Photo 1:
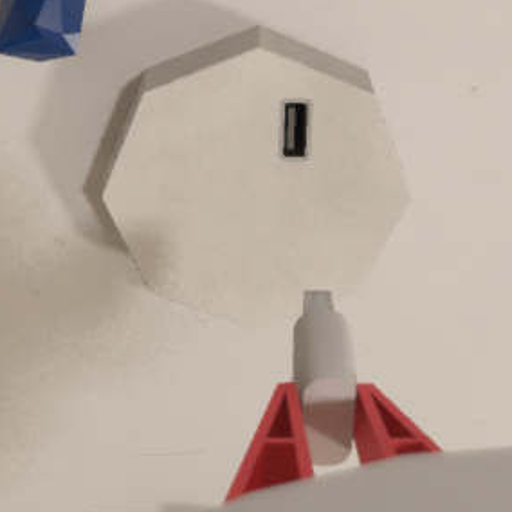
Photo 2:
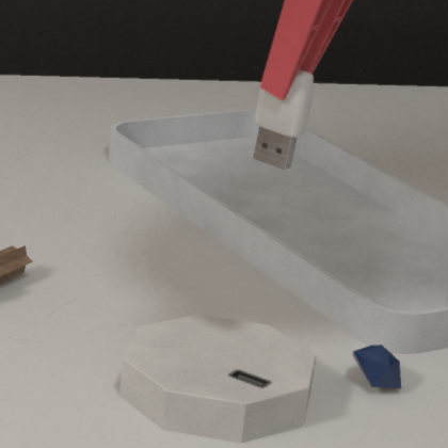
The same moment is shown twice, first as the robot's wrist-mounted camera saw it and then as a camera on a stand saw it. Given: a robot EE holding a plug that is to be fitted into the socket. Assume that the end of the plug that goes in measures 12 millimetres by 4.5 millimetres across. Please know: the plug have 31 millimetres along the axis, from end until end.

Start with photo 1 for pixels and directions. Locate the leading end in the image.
[316, 322]

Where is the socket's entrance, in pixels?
[295, 130]

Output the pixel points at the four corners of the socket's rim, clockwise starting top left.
[284, 102], [307, 103], [305, 156], [283, 156]

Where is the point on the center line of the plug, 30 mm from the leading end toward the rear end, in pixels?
[327, 418]

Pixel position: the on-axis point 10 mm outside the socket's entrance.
[297, 148]

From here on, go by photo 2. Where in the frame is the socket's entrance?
[249, 378]

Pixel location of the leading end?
[271, 163]

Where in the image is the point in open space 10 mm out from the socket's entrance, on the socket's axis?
[253, 352]

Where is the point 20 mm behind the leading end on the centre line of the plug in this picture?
[283, 104]

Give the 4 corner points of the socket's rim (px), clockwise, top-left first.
[230, 375], [237, 370], [269, 382], [262, 387]

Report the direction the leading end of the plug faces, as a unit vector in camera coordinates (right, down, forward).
[-0.13, 0.88, 0.45]

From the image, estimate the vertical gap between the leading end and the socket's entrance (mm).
77.9 mm

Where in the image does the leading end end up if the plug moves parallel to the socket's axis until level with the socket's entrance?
[245, 377]

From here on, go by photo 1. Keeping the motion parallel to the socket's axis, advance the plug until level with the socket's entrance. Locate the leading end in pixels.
[296, 136]

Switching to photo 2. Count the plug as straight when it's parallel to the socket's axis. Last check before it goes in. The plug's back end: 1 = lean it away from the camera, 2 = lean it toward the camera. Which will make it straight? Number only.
1

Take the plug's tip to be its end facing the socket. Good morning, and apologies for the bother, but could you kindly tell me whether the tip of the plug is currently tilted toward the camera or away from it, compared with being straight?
Away

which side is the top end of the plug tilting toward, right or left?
right

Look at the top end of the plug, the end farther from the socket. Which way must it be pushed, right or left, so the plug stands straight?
Left

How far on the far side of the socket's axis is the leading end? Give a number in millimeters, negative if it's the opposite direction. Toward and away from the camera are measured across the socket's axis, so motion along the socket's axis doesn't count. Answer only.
0.5

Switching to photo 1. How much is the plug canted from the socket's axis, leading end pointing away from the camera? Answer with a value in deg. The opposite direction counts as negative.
5

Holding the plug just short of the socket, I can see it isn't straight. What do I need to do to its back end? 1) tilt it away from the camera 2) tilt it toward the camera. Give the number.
1
